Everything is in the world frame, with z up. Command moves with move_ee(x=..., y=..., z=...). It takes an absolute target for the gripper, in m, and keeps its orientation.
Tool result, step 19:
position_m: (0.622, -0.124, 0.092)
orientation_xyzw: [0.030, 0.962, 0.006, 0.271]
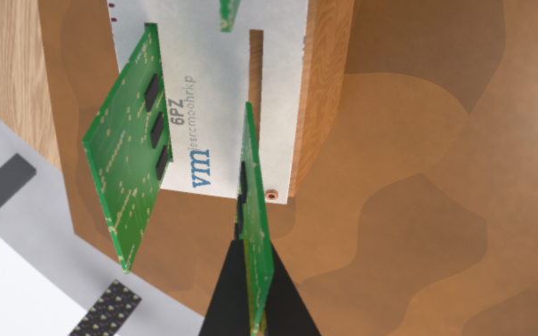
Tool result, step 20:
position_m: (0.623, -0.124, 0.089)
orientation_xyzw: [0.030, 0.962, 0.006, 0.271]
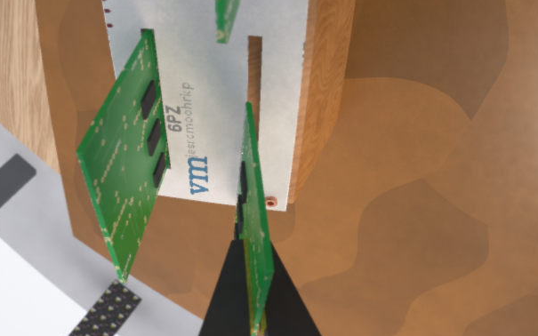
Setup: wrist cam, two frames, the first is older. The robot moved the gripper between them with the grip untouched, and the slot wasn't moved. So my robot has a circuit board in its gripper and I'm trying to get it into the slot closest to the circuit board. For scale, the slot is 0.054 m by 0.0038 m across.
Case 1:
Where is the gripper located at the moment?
(0.623, -0.124, 0.089)
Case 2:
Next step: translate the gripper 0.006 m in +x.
move_ee(x=0.629, y=-0.124, z=0.089)
